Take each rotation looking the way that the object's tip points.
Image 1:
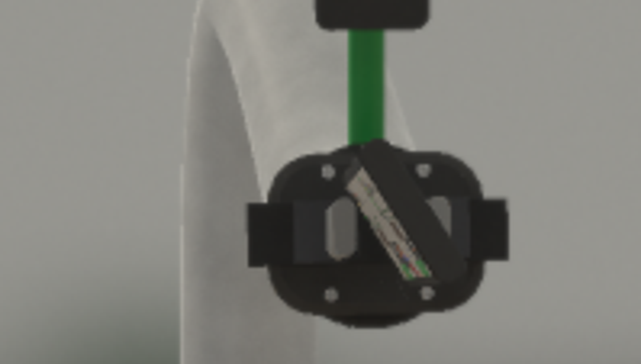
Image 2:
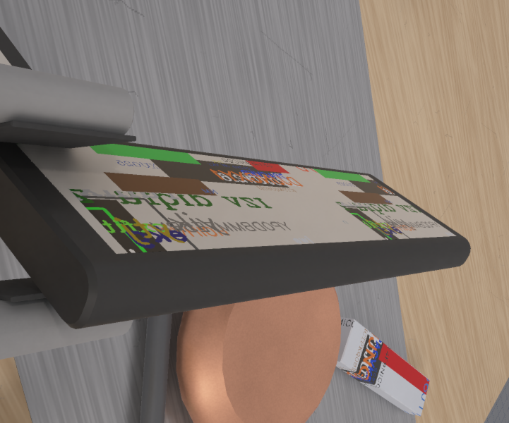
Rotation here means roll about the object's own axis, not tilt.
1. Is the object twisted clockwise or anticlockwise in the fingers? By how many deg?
31° clockwise

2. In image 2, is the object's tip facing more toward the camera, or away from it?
away
